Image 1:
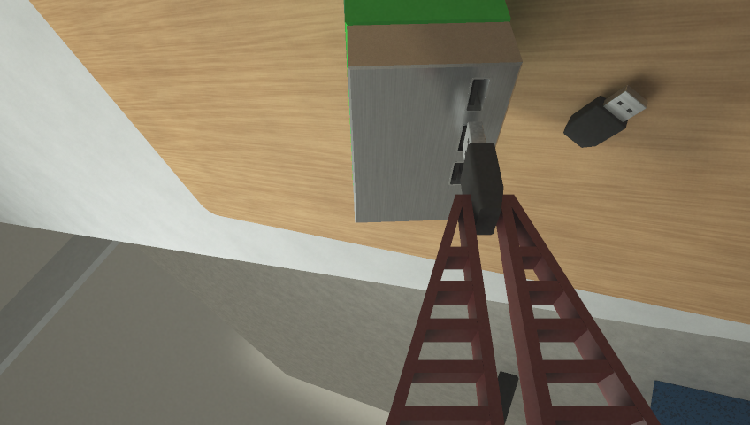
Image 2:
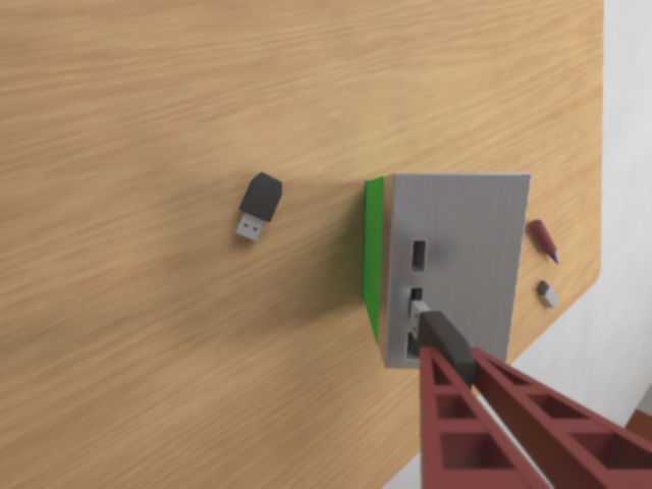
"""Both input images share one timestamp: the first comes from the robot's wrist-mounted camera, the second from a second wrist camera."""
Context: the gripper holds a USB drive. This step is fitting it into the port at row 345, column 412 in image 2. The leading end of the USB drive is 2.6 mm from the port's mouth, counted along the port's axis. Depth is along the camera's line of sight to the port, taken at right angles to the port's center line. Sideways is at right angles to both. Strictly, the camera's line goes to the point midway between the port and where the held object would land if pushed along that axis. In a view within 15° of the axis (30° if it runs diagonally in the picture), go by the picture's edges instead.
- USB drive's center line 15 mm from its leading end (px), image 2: [431, 337]
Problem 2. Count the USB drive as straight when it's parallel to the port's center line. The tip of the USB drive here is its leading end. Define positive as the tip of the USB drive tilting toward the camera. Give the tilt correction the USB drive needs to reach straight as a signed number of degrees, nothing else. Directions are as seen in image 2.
-5
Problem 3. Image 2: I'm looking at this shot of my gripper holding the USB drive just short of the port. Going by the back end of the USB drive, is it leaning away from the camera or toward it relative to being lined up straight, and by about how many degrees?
Away from the camera, 5°
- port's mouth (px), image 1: [477, 95]
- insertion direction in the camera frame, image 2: [0.04, -0.18, 0.98]
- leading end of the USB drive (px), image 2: [416, 314]
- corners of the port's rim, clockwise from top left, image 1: [473, 79], [490, 78], [482, 110], [466, 110]
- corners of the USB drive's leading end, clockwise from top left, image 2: [411, 300], [423, 300], [420, 328], [409, 328]
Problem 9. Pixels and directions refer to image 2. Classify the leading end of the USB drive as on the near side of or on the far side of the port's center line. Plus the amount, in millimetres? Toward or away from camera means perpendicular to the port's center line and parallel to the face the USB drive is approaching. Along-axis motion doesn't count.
12.7 mm to the near side
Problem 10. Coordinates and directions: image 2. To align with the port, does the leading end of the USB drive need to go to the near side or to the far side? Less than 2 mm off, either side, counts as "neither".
far side
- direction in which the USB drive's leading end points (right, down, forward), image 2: [-0.01, -0.25, 0.97]
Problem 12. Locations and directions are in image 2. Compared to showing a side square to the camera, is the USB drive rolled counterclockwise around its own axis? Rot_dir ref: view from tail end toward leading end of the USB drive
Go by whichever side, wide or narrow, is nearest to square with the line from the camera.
no
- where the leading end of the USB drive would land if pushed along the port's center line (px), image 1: [470, 129]
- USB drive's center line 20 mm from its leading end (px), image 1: [479, 181]
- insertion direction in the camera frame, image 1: [-0.04, -0.83, 0.56]
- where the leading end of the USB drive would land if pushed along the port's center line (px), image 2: [414, 312]
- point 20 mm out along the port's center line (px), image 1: [489, 145]
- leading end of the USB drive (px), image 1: [471, 135]
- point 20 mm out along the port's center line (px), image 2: [430, 378]
